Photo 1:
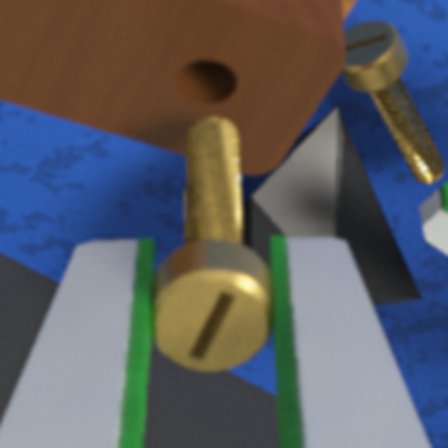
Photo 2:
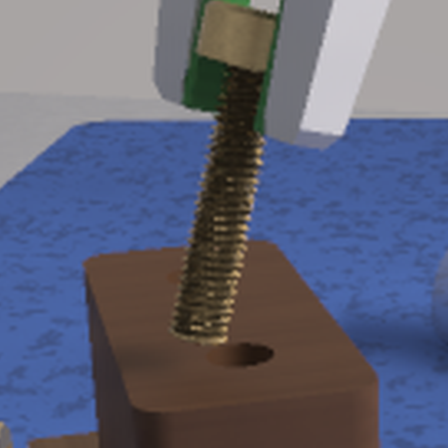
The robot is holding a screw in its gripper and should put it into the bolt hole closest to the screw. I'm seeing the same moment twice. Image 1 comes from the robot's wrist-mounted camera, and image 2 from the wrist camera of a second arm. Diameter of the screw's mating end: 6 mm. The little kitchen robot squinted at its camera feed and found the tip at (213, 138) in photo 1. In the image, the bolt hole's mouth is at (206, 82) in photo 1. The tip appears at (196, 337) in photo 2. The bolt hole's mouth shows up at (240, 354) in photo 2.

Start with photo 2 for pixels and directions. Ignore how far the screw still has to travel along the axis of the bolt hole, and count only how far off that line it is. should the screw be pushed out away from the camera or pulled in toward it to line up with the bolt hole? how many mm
pushed out away from the camera, 3.6 mm
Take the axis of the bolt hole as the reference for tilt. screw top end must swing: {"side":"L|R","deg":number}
{"side":"L","deg":15}
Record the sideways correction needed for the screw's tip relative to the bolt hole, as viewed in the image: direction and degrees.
Right, 15°
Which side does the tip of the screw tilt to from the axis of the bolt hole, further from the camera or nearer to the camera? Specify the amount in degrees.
6° nearer
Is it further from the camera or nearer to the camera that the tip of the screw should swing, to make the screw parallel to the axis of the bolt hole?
further
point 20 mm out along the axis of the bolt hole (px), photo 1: (197, 218)
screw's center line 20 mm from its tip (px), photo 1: (212, 240)
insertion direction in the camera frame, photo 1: [-0.01, -0.59, 0.81]
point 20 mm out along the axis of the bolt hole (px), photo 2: (229, 167)
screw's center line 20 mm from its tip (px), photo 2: (237, 143)
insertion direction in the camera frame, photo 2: [0.03, 0.94, 0.33]
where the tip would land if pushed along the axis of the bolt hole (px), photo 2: (198, 369)
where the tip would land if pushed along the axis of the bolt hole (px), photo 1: (214, 116)
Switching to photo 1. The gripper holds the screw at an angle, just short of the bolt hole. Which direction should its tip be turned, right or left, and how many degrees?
Right, 2 degrees
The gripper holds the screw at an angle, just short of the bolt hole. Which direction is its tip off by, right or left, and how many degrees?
Left, 2 degrees
